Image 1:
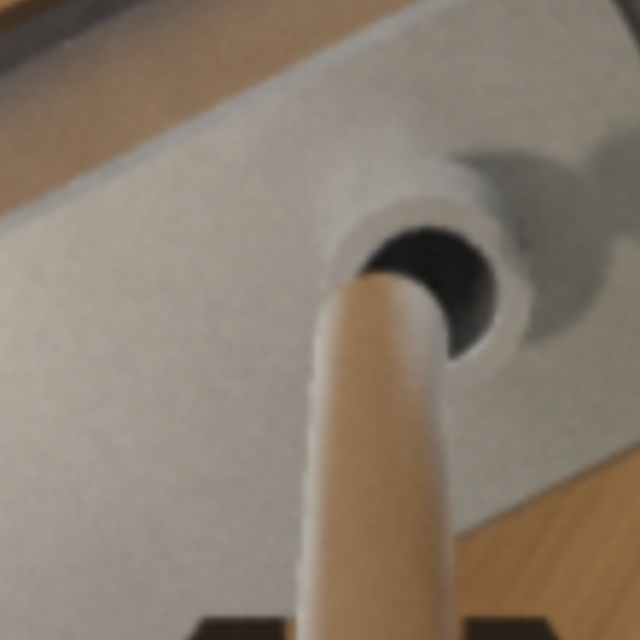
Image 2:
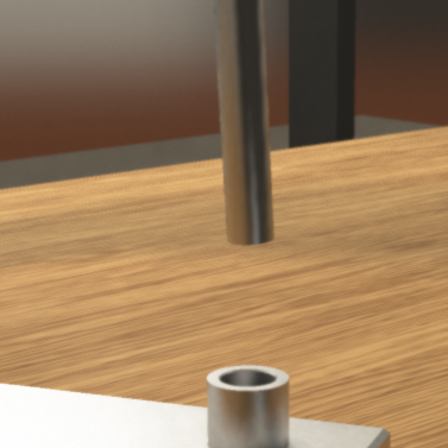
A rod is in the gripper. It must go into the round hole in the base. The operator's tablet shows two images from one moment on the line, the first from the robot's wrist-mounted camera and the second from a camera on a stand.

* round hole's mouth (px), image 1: (427, 297)
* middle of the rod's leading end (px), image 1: (381, 336)
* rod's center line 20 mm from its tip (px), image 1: (379, 479)
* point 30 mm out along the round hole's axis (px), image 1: (436, 463)
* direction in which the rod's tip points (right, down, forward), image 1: [0.01, -0.29, 0.96]
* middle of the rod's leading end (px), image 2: (250, 239)
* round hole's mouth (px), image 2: (247, 377)
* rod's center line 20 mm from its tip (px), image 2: (242, 91)
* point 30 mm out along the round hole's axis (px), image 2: (246, 157)
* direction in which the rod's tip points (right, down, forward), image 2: [0.05, 0.96, 0.27]
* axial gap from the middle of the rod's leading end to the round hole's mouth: 18 mm
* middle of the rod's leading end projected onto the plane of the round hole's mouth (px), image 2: (251, 369)
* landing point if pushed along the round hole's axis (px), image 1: (380, 245)
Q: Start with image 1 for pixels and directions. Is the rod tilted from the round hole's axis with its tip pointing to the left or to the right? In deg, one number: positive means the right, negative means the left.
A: 0.4
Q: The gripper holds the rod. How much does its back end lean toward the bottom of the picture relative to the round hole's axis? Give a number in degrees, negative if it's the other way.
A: 3.1
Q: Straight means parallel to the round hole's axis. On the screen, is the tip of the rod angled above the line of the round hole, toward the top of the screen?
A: Yes
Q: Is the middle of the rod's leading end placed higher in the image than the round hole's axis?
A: yes
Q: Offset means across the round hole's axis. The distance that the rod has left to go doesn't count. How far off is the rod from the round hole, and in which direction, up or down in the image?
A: 3 mm up
